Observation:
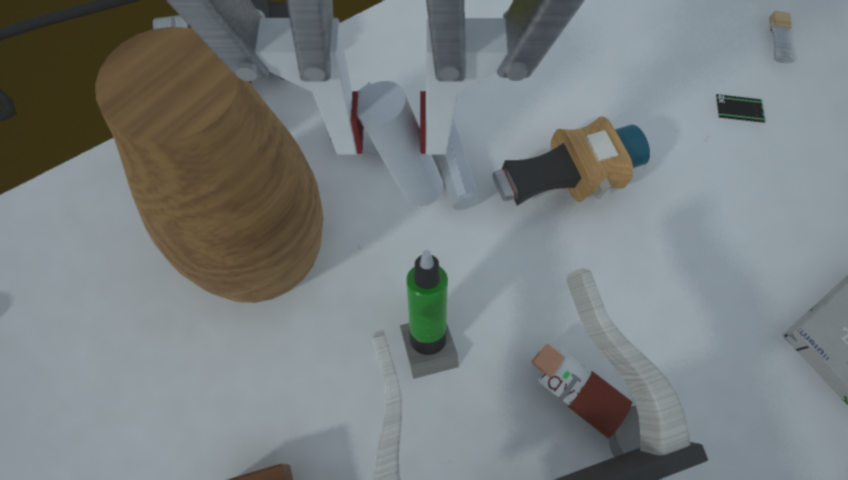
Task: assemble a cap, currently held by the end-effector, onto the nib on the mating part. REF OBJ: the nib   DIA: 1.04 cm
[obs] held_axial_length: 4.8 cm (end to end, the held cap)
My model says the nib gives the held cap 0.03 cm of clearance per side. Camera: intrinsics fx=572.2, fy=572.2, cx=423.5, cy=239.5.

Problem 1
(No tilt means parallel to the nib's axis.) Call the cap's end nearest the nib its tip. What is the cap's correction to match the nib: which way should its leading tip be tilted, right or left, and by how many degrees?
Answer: Left, 13 degrees
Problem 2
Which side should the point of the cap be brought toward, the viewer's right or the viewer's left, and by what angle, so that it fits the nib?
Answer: The viewer's left, 13°
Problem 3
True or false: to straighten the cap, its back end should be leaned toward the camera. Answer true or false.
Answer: false
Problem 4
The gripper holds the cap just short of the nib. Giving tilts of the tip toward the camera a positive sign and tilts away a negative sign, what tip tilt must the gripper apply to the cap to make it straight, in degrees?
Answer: +16°
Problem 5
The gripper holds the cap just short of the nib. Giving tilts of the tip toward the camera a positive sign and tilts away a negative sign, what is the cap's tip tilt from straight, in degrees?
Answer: -16°
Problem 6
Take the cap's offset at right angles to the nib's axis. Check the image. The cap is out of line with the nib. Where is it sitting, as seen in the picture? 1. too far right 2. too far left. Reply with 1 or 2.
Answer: 2
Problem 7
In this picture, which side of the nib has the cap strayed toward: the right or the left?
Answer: It has strayed toward the left.
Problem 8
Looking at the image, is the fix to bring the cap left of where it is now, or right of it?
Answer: The fix is to bring it right.
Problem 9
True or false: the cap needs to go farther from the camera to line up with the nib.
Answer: False
